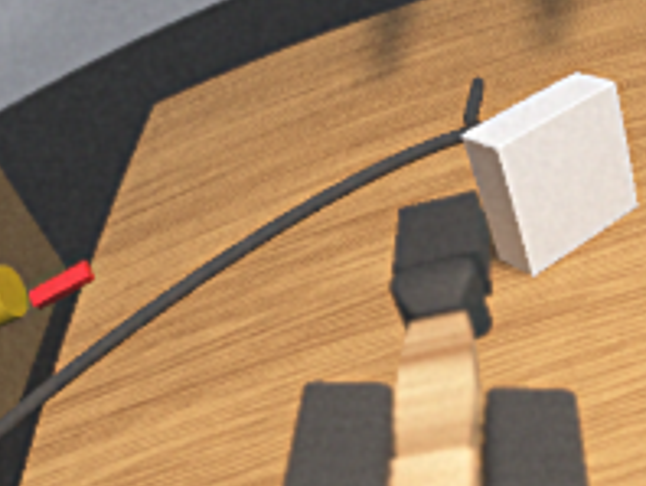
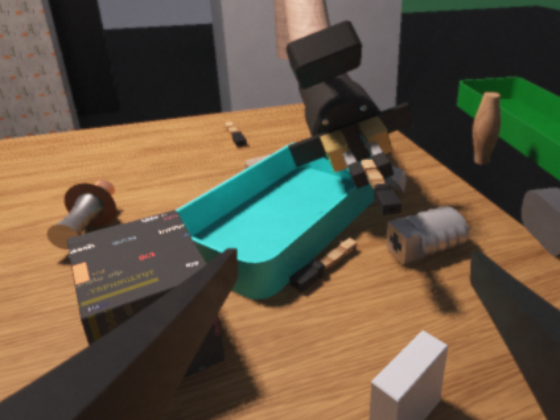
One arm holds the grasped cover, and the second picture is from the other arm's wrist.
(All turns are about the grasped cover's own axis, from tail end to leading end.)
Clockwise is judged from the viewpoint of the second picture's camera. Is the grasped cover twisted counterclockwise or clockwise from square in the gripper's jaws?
Clockwise
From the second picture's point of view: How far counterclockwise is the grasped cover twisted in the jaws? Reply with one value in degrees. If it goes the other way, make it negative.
-17
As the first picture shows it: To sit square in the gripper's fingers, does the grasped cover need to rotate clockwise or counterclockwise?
Clockwise
